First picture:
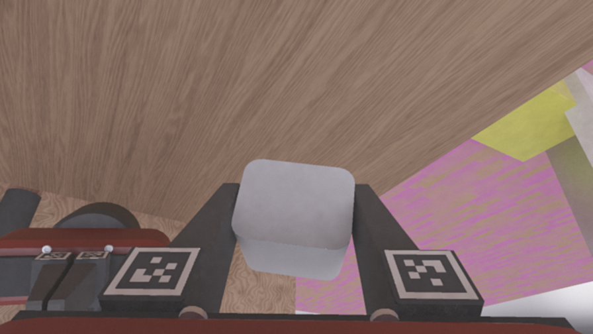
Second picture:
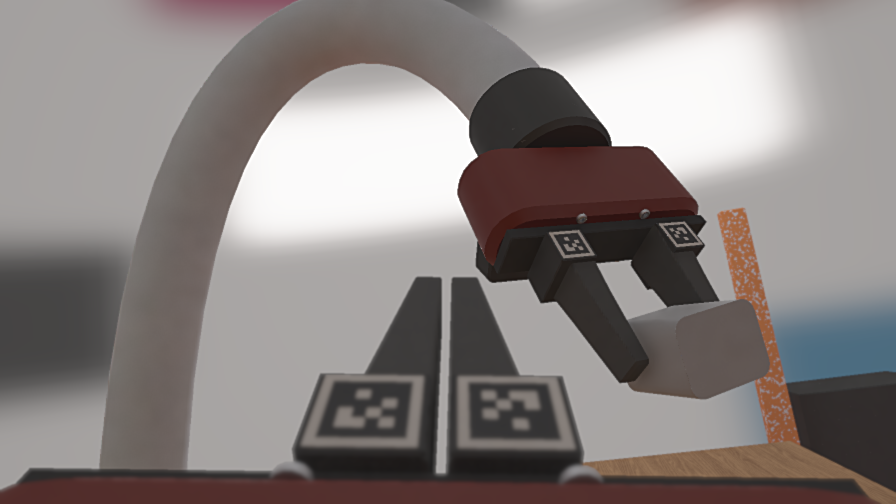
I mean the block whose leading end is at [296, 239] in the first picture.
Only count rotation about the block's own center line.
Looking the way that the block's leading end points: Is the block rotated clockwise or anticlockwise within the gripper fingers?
Clockwise

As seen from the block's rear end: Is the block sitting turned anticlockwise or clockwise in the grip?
Clockwise

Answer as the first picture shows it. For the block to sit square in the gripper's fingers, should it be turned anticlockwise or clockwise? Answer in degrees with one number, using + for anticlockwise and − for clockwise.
7

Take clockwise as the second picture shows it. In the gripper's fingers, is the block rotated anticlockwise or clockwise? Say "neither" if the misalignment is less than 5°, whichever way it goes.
Anticlockwise
